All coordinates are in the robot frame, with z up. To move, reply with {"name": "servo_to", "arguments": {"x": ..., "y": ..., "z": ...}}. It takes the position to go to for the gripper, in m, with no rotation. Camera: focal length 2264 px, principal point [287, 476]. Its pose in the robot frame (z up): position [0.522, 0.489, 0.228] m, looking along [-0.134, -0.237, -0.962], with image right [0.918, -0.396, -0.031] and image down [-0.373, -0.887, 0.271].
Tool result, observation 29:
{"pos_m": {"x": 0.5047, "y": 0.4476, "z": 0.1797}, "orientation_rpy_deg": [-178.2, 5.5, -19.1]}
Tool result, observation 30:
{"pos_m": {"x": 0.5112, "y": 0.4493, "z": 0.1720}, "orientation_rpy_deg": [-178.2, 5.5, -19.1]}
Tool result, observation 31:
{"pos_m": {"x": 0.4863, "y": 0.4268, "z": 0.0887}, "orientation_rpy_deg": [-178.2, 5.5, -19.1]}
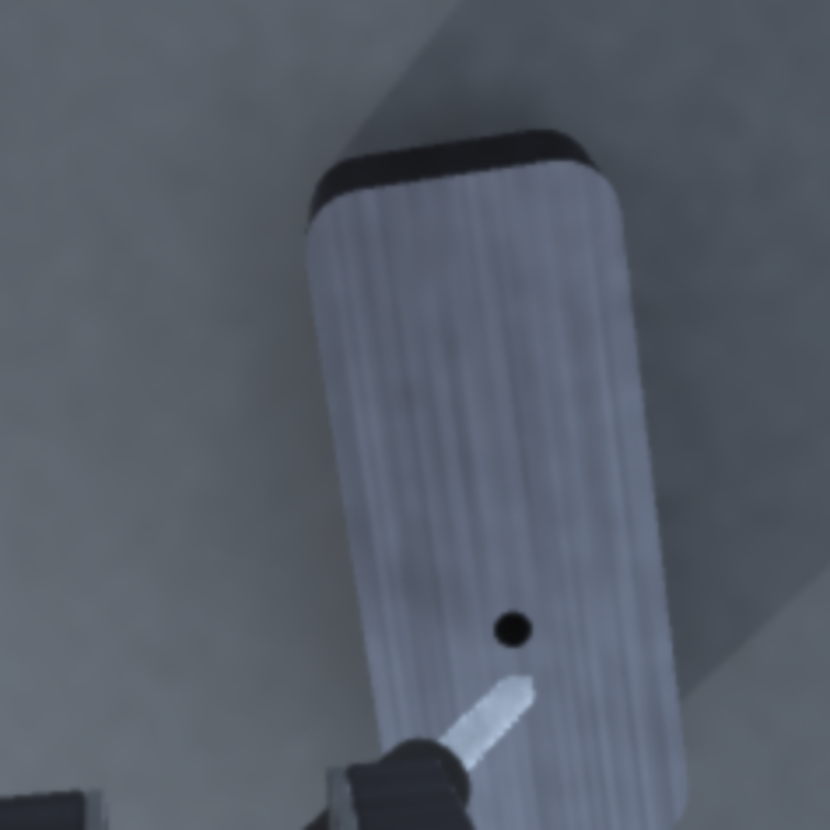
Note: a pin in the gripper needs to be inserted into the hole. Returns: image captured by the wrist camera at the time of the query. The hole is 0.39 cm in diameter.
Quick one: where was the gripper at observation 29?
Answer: {"x": 0.5047, "y": 0.4476, "z": 0.1797}

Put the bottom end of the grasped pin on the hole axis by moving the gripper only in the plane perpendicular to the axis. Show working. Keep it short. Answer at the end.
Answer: Now at {"x": 0.4863, "y": 0.4268, "z": 0.0887}
Move by {"x": -0.0004, "y": 0.0012, "z": 0.0000}
x: 0.4863 - 0.0004 = 0.4859
y: 0.4268 + 0.0012 = 0.4280
z: 0.0887 + 0.0000 = 0.0887
Final answer: {"name": "servo_to", "arguments": {"x": 0.4859, "y": 0.4280, "z": 0.0887}}
